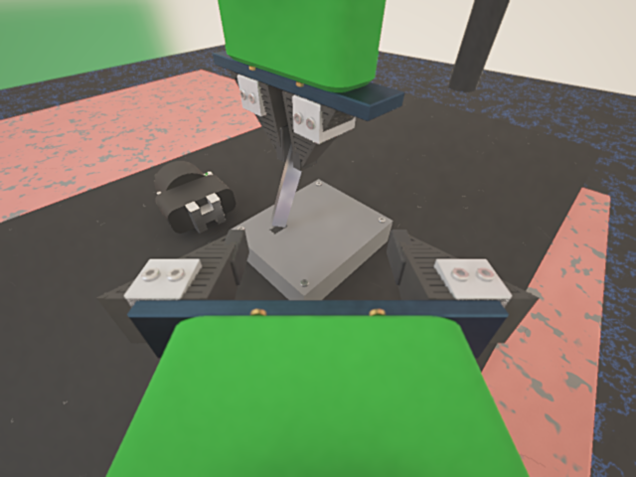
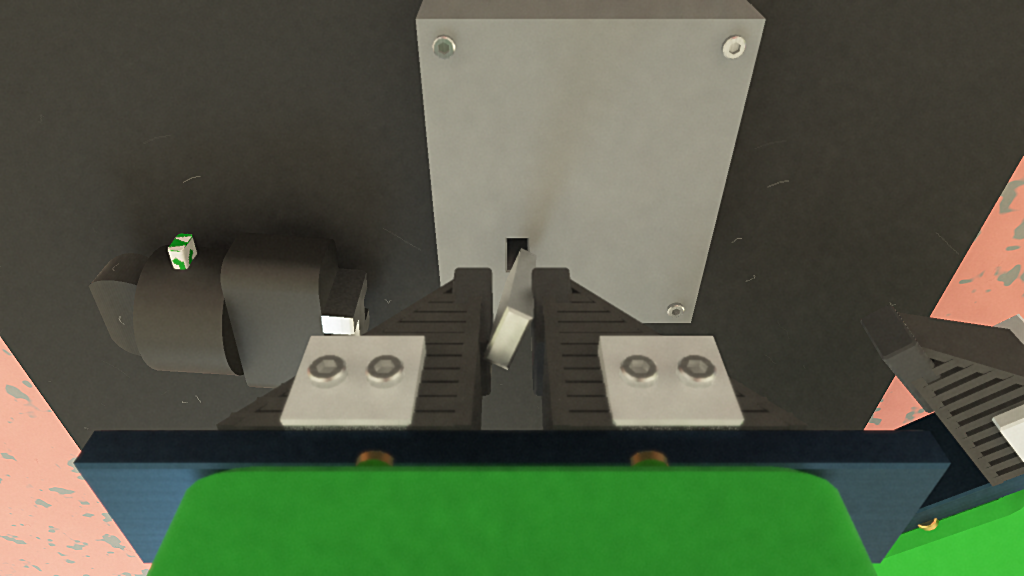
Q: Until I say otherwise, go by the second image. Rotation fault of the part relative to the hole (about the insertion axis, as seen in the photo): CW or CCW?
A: CW
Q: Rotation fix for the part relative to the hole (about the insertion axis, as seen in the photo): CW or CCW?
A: CCW
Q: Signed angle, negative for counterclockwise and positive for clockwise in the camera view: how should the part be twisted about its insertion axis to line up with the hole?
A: -24°
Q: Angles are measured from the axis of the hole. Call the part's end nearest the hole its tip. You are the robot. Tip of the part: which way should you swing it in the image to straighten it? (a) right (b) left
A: b
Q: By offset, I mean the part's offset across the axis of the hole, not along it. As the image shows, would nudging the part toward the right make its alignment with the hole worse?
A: Yes
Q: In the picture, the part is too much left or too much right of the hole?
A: Too much right
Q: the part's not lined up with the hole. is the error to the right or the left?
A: to the right
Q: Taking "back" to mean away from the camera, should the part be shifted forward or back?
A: forward
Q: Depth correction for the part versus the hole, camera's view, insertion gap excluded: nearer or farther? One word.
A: nearer
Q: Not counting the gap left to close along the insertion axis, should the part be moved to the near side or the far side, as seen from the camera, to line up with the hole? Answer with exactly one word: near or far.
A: near
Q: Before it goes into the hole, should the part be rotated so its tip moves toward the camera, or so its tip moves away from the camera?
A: It should be rotated so its tip moves toward the camera.
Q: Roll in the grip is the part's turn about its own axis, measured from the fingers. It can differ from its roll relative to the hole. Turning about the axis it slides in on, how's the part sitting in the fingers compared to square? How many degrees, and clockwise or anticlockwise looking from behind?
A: 24 degrees clockwise
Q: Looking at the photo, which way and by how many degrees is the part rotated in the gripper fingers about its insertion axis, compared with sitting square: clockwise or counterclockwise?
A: clockwise, 24°
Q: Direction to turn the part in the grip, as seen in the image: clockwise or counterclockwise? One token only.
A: counterclockwise
